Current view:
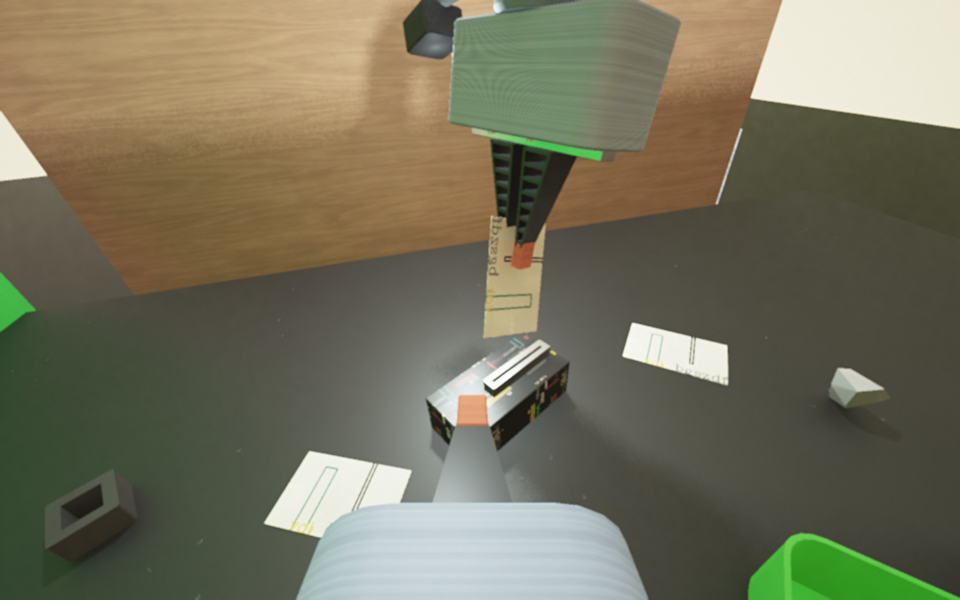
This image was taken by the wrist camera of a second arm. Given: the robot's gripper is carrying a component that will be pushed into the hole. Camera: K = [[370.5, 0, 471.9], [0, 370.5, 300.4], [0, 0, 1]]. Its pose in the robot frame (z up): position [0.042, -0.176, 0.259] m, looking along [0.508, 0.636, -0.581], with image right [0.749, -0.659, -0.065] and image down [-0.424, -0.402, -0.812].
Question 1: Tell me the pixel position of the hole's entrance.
[518, 362]

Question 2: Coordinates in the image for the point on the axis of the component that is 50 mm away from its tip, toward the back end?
[516, 269]

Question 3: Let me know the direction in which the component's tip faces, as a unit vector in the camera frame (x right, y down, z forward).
[-0.06, 0.99, 0.15]

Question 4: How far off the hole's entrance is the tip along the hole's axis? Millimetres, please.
25.0 mm

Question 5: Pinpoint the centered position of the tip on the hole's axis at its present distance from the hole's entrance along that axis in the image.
[518, 338]

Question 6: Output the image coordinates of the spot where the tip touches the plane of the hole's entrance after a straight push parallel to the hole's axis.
[511, 357]

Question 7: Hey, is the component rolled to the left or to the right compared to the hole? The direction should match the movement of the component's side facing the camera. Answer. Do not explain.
left

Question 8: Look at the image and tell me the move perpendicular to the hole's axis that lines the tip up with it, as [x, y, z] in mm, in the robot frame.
[-0.2, -7.3, 0.0]

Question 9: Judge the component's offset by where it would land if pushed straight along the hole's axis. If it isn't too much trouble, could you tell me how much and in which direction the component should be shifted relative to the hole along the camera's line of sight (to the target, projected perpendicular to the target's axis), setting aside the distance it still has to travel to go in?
5.2 mm toward the camera

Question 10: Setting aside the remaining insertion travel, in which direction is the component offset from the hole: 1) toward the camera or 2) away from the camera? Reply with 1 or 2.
2

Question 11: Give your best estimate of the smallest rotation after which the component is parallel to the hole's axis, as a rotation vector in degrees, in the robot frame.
[16, -23, 0]

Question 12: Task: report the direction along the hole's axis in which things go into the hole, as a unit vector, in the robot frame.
[0.00, 0.00, -1.00]

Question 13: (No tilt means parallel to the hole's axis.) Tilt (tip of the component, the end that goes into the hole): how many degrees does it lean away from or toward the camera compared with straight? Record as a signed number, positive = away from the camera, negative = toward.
-27.5°

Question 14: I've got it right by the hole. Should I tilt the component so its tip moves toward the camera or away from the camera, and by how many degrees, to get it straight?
Tip away from the camera, 27.5°

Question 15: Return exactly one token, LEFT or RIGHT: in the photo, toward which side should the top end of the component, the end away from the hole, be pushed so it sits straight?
LEFT
